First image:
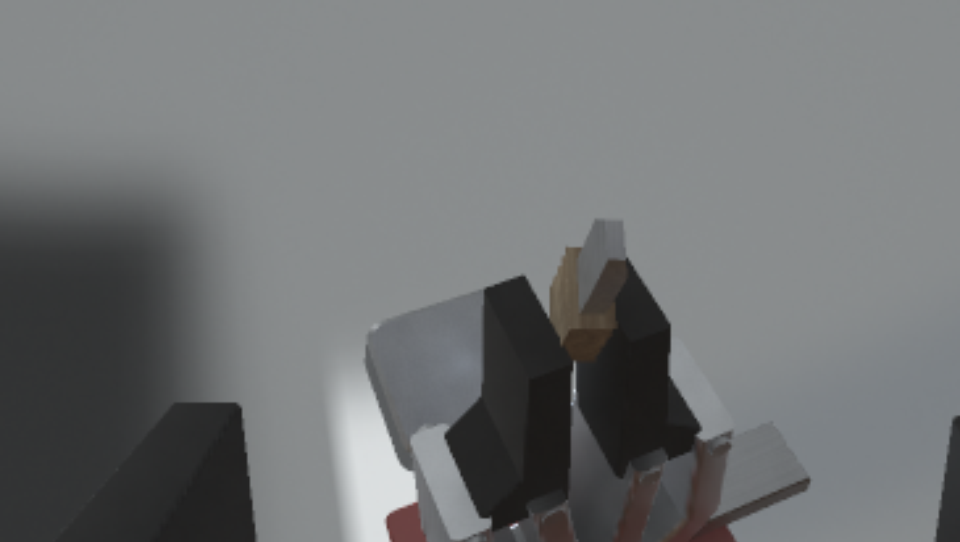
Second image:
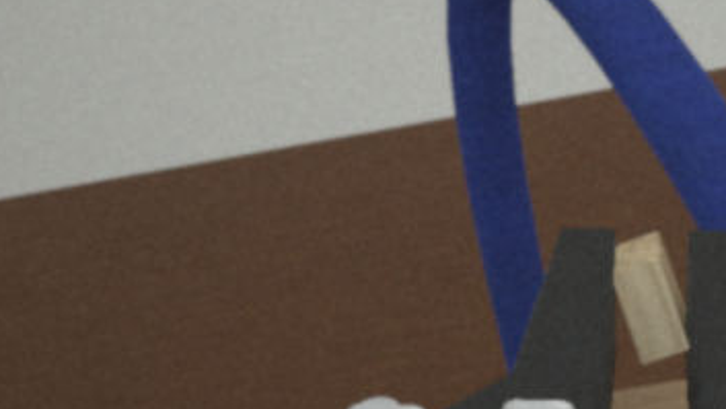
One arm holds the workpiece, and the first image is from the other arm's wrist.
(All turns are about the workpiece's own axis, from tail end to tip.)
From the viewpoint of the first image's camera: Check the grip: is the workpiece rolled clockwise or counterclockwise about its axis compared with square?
clockwise
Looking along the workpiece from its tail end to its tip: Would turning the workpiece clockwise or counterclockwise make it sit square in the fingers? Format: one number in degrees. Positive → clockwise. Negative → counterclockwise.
20
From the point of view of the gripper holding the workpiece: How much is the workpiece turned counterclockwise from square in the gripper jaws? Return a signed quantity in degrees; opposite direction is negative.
20
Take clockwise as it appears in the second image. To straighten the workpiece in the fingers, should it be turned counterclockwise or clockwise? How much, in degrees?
clockwise, 20°
